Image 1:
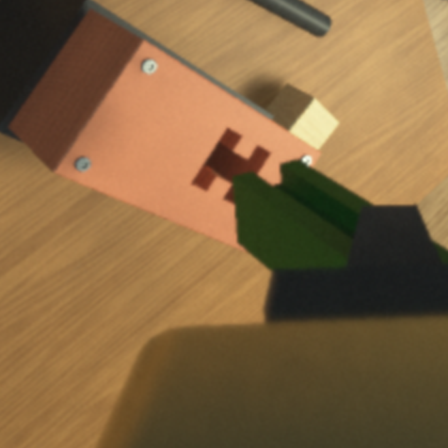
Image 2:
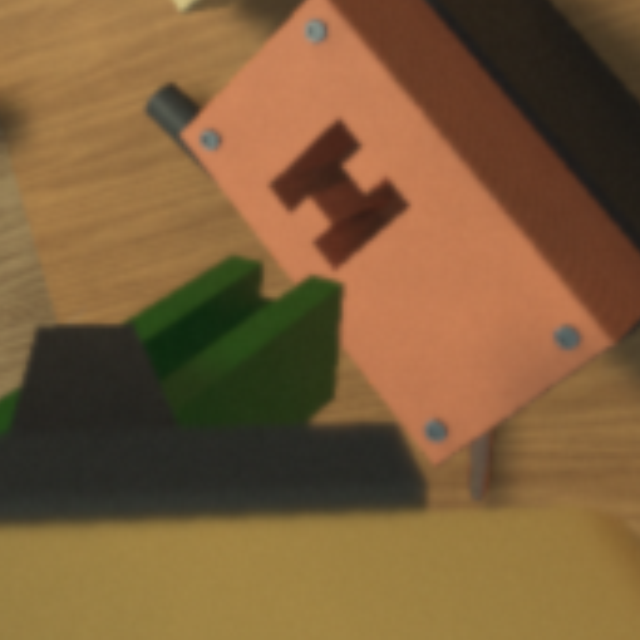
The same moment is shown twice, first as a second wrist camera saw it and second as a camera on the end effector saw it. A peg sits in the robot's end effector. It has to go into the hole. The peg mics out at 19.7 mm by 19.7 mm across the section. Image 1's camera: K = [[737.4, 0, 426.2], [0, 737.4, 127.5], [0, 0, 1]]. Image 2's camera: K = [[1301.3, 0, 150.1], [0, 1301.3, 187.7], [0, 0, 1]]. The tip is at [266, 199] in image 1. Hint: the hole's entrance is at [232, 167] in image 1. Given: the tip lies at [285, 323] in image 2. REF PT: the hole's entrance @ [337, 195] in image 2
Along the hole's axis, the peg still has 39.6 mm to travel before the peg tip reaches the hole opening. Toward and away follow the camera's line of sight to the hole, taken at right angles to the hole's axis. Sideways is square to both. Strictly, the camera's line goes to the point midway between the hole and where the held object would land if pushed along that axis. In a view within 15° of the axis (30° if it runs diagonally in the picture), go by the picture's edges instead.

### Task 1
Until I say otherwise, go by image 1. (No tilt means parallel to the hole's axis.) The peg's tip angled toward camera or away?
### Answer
away
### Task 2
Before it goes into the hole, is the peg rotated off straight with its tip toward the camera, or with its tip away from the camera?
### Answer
It's rotated with its tip away from the camera.
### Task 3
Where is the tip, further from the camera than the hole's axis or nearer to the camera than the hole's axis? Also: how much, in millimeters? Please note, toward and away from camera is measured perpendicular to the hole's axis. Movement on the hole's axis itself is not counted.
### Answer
16.2 mm nearer
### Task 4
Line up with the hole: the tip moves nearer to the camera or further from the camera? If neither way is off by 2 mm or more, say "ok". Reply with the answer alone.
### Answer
further
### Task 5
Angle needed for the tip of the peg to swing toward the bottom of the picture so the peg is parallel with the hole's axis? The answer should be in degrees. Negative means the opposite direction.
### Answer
0
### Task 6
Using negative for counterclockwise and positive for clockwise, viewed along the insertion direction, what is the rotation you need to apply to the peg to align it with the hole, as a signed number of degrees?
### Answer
+40°
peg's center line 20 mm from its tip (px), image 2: [224, 370]
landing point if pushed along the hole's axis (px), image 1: [195, 147]
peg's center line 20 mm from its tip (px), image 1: [305, 227]
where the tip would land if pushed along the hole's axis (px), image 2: [391, 264]
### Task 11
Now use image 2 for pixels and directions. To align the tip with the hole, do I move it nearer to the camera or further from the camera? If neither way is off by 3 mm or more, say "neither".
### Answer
further
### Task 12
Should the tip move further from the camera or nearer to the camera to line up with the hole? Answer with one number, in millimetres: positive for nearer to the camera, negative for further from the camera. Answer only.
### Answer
-3.6
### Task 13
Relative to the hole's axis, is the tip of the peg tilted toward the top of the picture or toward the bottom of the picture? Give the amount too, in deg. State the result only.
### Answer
5° up
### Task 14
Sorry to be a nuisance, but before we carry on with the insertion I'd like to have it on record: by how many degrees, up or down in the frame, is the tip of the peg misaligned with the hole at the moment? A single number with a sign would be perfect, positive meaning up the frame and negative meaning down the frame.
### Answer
+5°
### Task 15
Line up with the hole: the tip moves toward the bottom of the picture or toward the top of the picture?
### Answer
up
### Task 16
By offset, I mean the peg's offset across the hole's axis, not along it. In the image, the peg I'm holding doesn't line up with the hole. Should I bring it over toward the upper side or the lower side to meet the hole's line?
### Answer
upper
